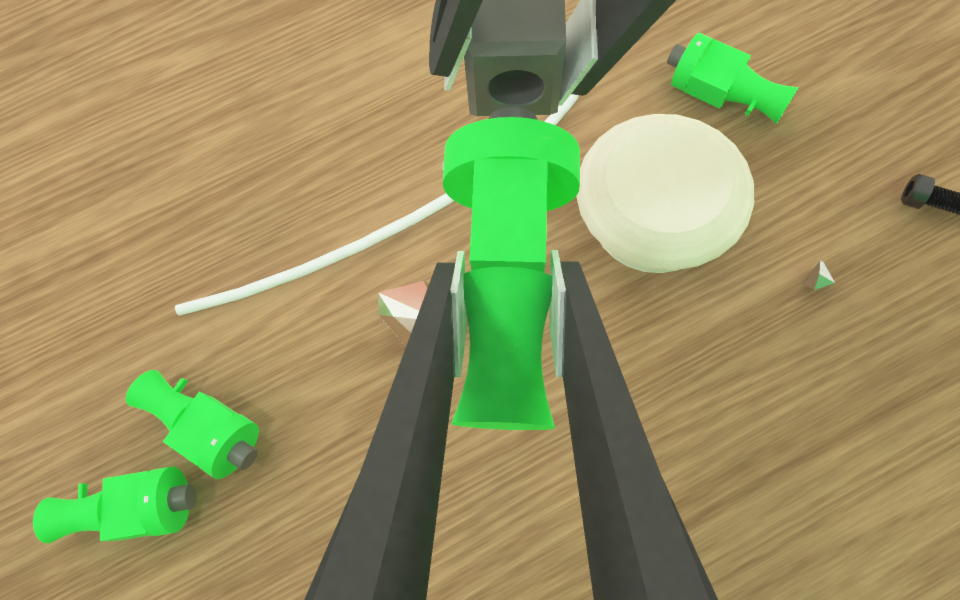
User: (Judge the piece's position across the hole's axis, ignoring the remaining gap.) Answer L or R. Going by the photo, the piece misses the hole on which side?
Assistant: L
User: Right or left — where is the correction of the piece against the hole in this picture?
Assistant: Right
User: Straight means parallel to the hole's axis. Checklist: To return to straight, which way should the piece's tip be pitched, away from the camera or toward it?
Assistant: The tip should be pitched 3° away from the camera.
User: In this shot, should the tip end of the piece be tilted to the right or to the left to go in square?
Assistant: It should be tilted to the left.
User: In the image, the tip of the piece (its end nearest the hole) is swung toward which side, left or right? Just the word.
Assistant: right
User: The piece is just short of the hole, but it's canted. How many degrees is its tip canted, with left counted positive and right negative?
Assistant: -2°
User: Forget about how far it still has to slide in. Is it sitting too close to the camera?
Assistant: Yes
